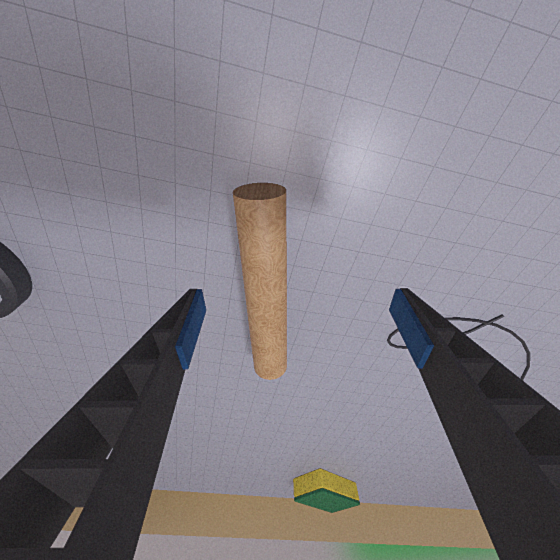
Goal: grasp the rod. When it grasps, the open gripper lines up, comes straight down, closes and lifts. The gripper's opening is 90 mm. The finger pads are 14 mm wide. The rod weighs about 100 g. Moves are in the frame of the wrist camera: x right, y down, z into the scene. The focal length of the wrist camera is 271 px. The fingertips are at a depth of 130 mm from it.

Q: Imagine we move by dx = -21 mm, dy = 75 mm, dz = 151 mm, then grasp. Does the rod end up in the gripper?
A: Yes.
